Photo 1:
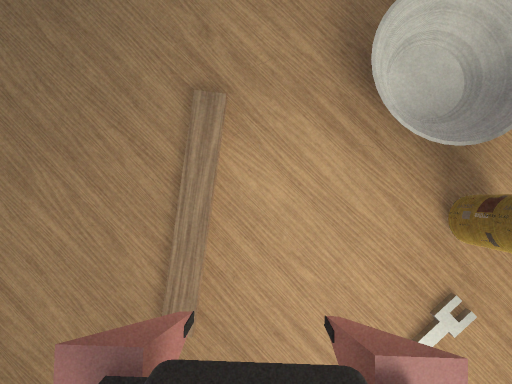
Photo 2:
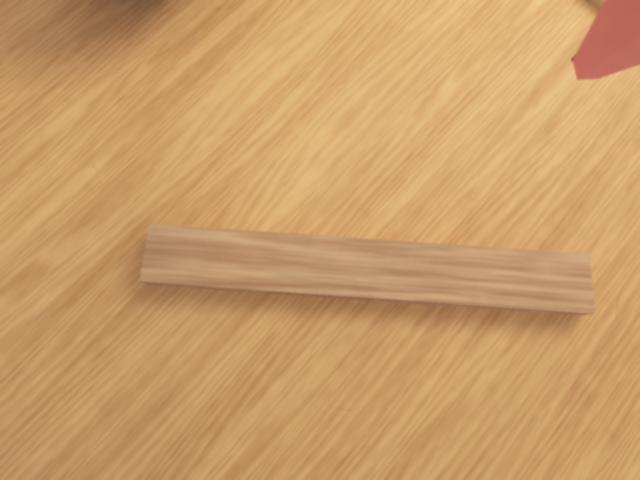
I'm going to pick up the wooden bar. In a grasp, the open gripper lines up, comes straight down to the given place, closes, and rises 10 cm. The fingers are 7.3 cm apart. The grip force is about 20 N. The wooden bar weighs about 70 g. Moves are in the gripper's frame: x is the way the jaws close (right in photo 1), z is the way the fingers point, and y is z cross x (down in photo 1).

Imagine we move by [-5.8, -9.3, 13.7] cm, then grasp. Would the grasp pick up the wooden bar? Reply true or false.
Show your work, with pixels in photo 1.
Open fingertips: [174, 173] and [241, 174]
Their height above the table: 0.9 cm
Way in: clear.
The fingers overlap it by 0.4 cm from their tips.
Width at the pads: 3.5 cm
Once gripped, the pads press on it about 10° from head-on.
Weight: about 70 g
Center of mass: [194, 211], 4.2 cm horizontally from the middle of where it's gripped
The pads can hold that.
Answer: true

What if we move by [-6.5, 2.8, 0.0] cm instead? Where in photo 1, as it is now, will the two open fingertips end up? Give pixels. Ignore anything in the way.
[77, 363] and [206, 367]
